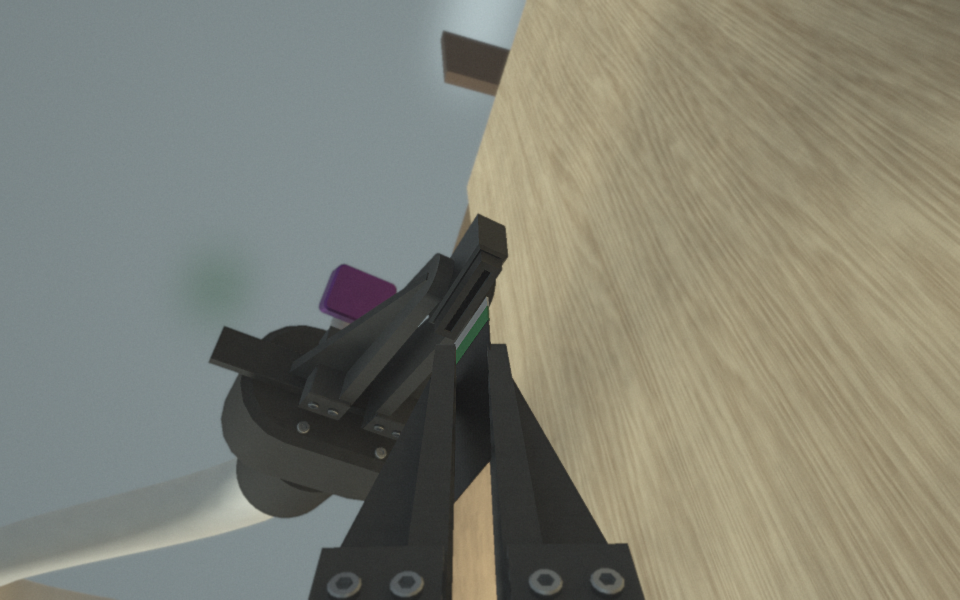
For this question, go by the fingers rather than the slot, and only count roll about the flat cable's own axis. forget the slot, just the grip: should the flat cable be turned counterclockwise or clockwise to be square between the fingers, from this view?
counterclockwise

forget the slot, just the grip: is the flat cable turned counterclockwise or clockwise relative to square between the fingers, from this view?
clockwise

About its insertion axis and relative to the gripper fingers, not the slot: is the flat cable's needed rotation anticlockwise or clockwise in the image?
anticlockwise
